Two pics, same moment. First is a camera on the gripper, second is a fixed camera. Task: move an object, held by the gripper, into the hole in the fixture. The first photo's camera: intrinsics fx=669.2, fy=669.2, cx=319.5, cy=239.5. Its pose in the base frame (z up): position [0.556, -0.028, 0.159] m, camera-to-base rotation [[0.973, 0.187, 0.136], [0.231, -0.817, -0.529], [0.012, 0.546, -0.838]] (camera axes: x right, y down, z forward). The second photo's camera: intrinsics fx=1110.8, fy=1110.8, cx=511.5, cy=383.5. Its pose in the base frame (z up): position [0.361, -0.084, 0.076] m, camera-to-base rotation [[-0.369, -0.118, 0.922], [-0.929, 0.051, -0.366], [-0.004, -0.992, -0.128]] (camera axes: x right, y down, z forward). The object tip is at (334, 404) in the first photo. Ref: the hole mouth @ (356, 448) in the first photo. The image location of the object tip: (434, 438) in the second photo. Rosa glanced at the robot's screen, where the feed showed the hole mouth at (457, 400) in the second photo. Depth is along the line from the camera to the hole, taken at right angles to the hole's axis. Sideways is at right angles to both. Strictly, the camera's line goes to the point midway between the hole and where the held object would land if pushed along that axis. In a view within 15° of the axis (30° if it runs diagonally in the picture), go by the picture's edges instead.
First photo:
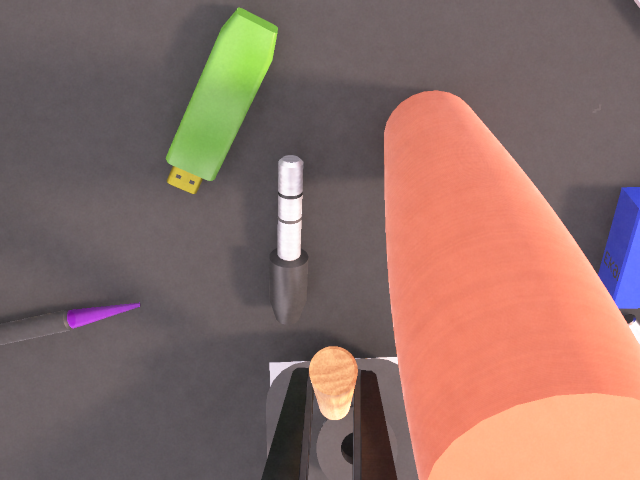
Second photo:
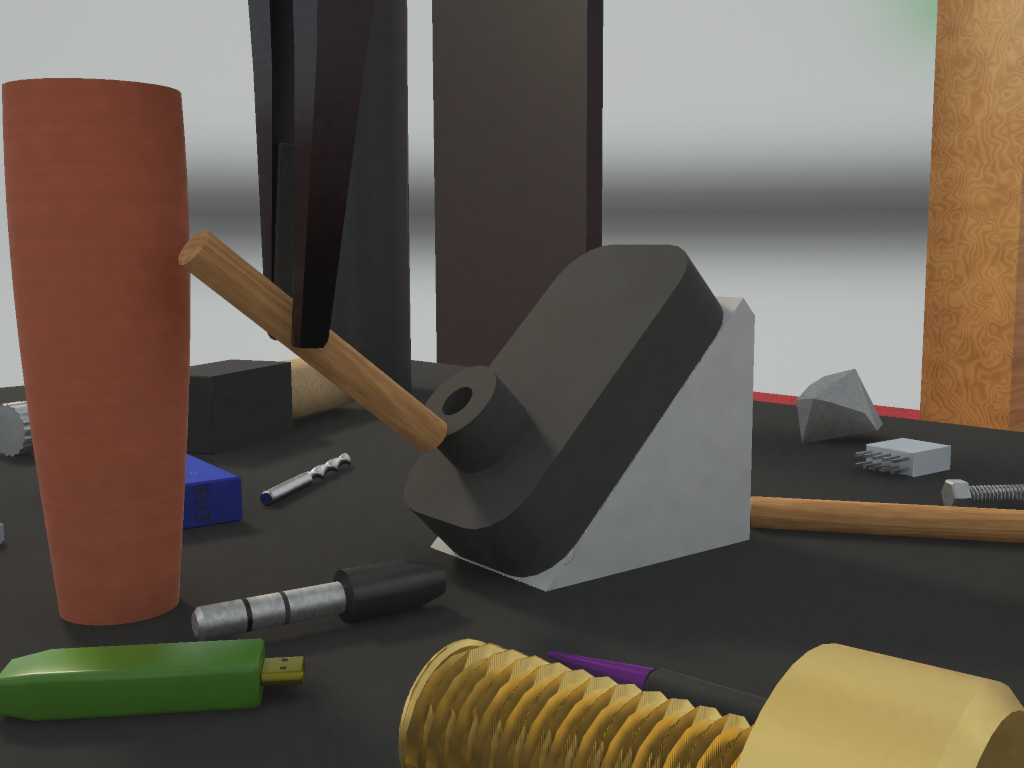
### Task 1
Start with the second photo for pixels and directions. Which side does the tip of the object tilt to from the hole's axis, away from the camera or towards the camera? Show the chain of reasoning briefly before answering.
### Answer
If it were straight, the object would be seen about 59° from end-on
It's seen about 58° from end-on
Its tail end leans 59 - 58 = 1° towards the camera, so its tip points away from the camera
Final answer: away
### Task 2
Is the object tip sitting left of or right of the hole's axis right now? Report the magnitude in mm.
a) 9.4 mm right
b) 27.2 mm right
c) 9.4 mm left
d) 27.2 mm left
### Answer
c
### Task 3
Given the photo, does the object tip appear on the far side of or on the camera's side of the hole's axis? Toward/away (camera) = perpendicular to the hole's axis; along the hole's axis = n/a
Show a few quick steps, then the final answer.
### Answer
Tip at (434, 438), hole at (457, 400)
Gap along the axis ≈ 2.2 mm
Pushed straight in, it lands at (440, 444)
Its miss has a component of 20.3 px towards the camera
Scale that way ≈ 2.25 px/mm
Offset = 20.3 / 2.25 = 9.0 mm
Final answer: camera's side
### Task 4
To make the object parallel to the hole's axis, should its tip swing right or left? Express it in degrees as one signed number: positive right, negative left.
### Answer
-7
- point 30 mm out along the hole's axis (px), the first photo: (360, 463)
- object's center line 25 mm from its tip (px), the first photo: (334, 395)
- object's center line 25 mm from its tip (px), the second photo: (355, 375)
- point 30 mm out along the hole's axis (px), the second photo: (376, 311)
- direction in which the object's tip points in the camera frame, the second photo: [0.63, 0.55, 0.55]
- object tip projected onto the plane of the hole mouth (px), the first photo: (334, 403)
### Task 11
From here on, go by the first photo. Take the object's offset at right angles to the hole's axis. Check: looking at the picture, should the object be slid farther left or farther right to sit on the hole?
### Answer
Farther right
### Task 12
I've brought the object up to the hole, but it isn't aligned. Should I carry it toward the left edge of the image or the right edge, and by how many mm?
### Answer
The right edge, 5.9 mm
